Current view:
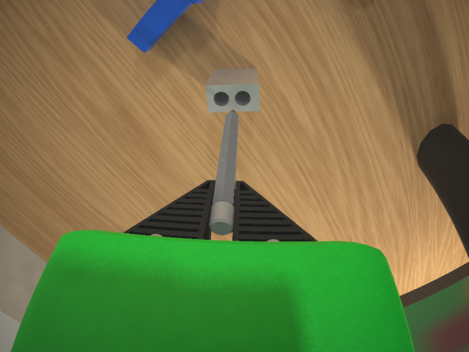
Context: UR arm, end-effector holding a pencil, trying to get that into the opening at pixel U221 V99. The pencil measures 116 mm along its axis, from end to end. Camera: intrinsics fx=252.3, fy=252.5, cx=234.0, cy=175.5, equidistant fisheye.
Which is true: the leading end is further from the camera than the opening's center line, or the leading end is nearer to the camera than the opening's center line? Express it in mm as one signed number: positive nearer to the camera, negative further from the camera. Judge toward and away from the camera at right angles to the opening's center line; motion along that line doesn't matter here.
-5.7
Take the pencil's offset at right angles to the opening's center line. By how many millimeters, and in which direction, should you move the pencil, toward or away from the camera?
5.7 mm toward the camera
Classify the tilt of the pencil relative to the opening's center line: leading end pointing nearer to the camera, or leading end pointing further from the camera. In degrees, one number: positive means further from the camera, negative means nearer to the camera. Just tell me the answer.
0
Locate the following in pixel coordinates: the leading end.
(233, 110)
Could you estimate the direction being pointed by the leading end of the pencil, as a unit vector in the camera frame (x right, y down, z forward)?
[0.04, -0.63, 0.78]
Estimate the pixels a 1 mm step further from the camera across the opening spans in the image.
1.2
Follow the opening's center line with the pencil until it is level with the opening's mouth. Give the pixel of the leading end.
(233, 107)
